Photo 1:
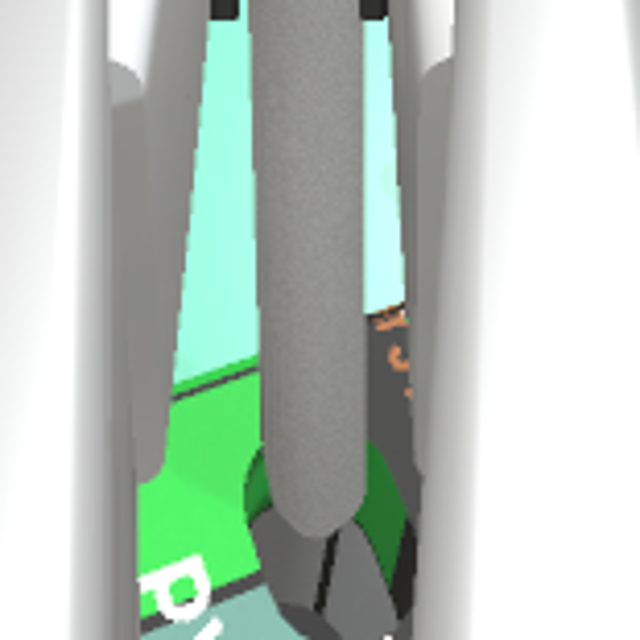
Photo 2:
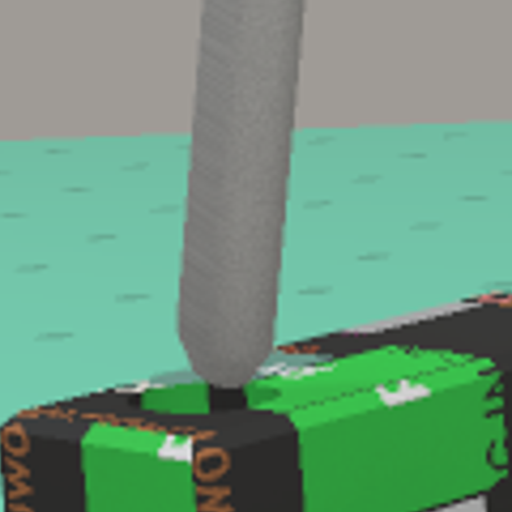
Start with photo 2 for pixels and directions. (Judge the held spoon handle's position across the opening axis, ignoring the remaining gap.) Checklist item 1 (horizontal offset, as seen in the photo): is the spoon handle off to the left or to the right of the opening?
Right
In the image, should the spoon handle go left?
Yes
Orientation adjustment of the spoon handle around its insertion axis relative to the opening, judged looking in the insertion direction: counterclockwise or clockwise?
counterclockwise
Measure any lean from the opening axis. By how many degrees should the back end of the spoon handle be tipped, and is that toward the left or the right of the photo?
9°, toward the left.
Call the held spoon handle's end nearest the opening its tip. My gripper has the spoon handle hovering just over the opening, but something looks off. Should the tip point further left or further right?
Further right.
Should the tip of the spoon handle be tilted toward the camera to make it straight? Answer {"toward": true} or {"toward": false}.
{"toward": true}
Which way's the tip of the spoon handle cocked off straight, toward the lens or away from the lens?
Away
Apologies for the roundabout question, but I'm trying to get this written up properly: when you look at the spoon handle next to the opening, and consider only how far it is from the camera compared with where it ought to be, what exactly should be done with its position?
Move it farther from the camera
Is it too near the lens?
Yes
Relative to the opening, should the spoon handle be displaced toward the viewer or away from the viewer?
Away from the viewer
